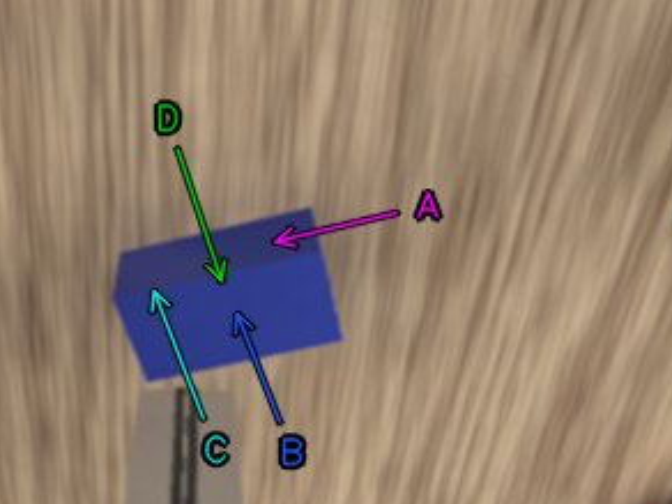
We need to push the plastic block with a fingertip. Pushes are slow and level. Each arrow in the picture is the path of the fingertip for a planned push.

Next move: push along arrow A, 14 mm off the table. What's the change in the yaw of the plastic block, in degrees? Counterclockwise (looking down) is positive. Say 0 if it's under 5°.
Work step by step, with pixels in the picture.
The push goes from [397, 212] to [275, 241].
In the picture, it goes mostly left.
The center of mass is at [228, 295].
The push's line passes above the center of mass.
Pushing left, above the center of mass, turns it counterclockwise.
Answer: 12
